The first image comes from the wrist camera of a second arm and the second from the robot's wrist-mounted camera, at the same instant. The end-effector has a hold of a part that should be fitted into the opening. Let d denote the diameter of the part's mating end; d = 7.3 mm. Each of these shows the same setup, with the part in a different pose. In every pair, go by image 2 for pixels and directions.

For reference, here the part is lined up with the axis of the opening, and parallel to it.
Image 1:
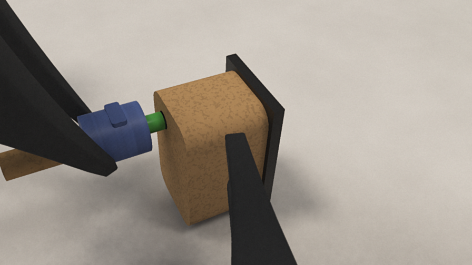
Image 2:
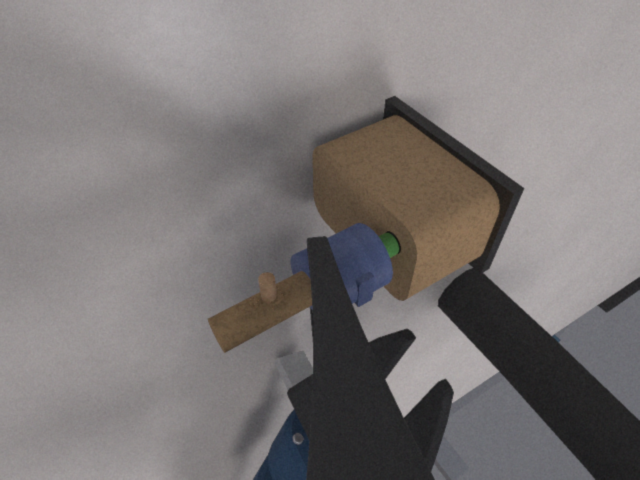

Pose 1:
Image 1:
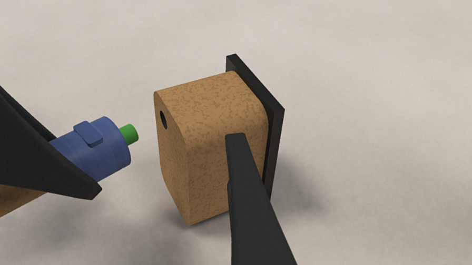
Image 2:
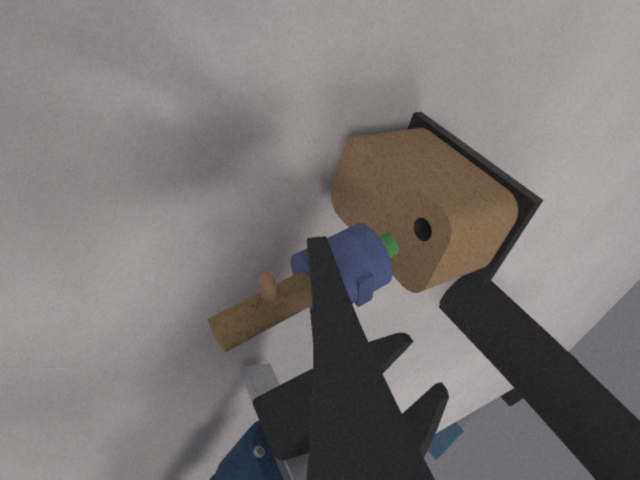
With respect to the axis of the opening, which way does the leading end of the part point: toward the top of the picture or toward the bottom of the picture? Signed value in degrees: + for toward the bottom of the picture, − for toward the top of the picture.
-10.1

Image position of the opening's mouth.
x=422, y=229

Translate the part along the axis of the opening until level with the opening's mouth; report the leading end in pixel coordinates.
x=420, y=234

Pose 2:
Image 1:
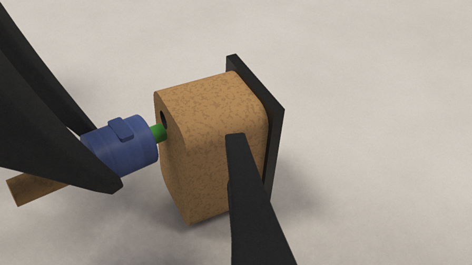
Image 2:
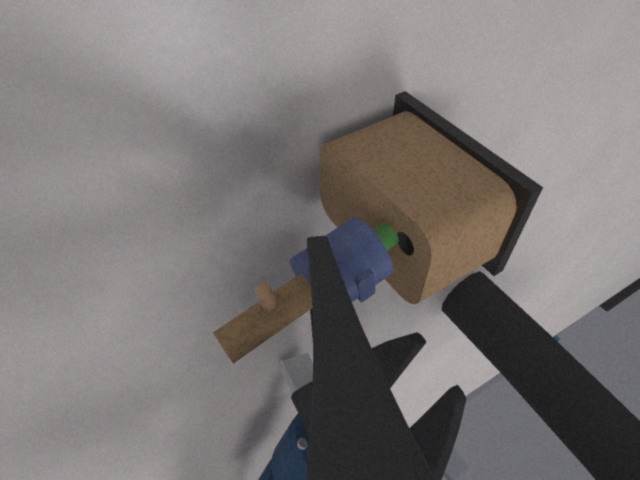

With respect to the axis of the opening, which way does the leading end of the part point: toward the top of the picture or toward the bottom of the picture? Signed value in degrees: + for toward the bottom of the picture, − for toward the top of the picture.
-6.6

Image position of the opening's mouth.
x=405, y=243

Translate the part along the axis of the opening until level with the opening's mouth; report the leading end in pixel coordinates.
x=392, y=231

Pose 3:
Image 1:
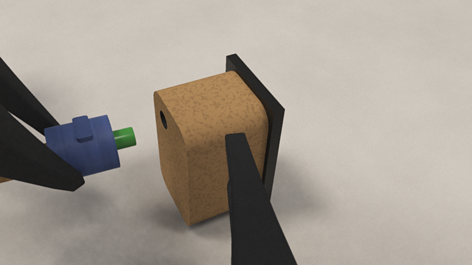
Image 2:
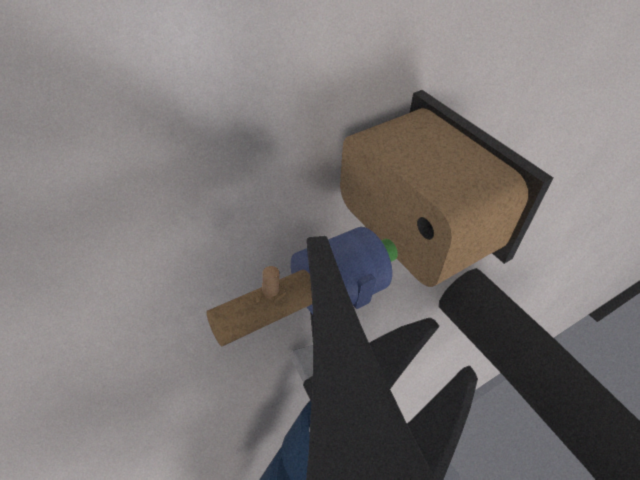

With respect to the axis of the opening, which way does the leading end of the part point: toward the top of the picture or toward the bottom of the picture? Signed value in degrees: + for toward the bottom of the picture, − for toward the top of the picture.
2.4

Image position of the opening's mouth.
x=425, y=228

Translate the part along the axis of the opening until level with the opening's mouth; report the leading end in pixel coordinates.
x=421, y=233

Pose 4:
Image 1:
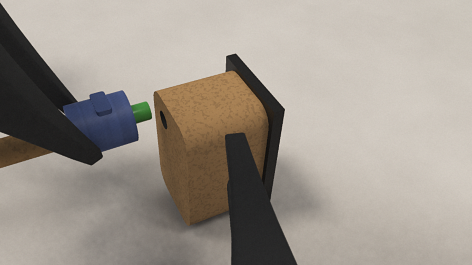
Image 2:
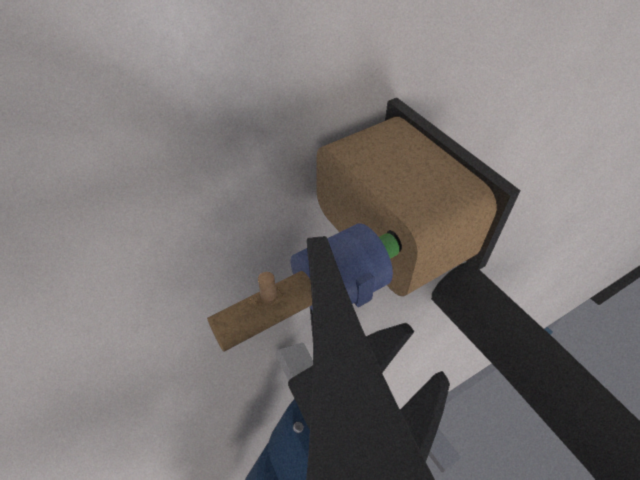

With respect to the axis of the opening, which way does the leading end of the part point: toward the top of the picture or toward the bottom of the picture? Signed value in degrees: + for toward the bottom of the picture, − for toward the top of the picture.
0.5

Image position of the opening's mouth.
x=394, y=241

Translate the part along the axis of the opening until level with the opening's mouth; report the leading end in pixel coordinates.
x=402, y=238

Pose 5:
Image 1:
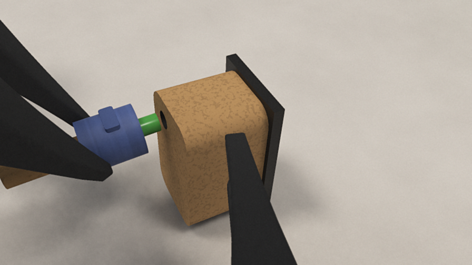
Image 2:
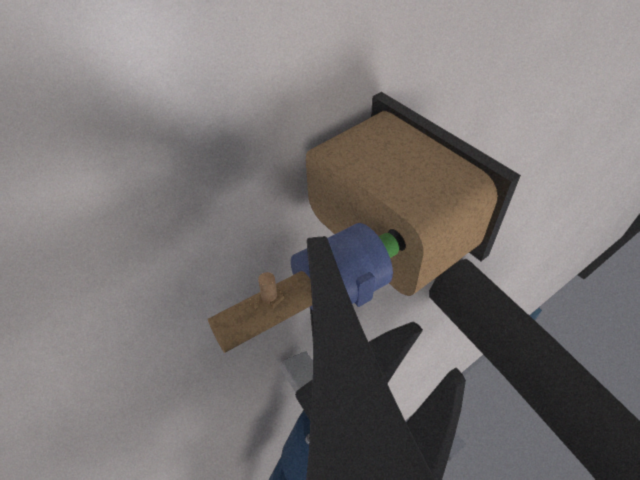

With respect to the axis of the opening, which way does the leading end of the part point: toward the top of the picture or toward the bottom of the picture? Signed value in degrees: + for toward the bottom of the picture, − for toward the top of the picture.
5.8

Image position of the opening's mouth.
x=396, y=239

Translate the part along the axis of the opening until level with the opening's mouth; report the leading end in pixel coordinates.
x=396, y=239
